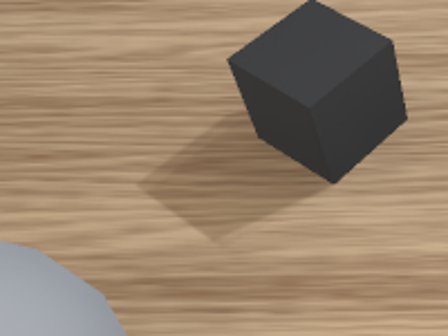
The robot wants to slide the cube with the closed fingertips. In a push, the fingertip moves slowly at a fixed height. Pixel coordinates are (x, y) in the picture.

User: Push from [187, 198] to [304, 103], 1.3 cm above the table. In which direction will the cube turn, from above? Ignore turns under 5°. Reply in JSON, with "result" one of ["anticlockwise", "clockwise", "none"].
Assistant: {"result": "none"}

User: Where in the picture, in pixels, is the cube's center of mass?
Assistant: [322, 91]

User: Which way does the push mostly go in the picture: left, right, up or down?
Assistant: right
